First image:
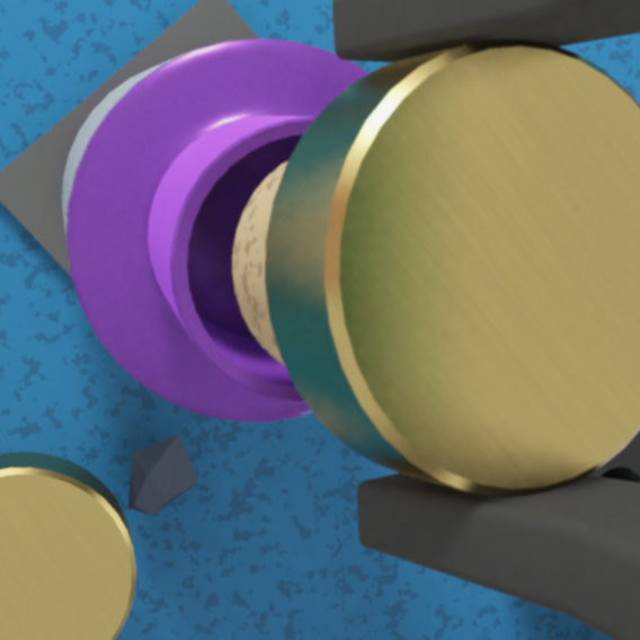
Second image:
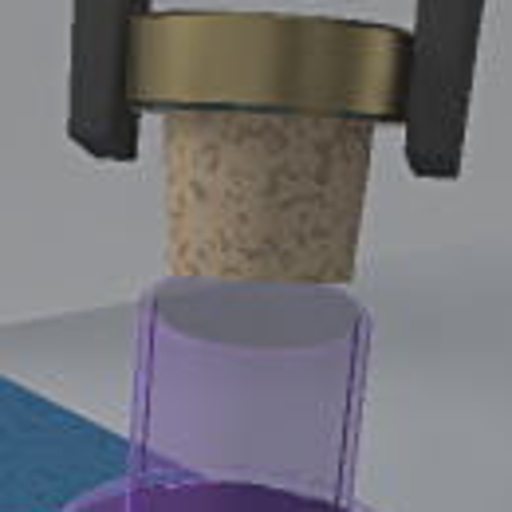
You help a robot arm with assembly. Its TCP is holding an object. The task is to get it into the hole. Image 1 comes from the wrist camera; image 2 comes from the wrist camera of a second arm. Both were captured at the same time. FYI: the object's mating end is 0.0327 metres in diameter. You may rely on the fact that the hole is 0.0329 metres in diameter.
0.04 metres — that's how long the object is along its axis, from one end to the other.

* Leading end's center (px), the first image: (339, 263)
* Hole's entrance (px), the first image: (316, 261)
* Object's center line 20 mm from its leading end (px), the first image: (425, 264)
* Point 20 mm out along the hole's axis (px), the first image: (350, 281)
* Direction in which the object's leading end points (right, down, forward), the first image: [-0.51, 0.03, 0.86]
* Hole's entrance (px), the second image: (256, 308)
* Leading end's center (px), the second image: (260, 277)
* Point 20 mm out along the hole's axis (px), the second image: (267, 188)
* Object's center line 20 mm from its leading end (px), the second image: (267, 151)
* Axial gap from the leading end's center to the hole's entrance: 5 mm
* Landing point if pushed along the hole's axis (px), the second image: (257, 304)
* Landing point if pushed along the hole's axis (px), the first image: (331, 259)
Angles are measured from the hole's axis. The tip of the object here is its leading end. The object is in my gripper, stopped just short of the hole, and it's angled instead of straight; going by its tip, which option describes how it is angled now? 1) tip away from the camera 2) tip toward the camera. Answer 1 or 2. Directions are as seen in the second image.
2
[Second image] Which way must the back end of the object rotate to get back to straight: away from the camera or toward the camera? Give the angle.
Toward the camera, 18°
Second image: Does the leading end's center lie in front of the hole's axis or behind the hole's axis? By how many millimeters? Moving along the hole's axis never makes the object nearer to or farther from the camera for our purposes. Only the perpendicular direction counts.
2 mm behind
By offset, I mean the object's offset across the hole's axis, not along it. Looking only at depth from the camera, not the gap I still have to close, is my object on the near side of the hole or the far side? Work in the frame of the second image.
It's on the far side.
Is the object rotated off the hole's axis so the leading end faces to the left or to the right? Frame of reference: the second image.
Right
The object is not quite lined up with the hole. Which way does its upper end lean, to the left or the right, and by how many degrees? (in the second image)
To the left, 2°
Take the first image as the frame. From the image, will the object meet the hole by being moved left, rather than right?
Yes
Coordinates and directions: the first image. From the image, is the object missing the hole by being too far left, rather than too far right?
No
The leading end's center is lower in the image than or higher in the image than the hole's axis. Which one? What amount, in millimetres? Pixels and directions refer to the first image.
0 mm
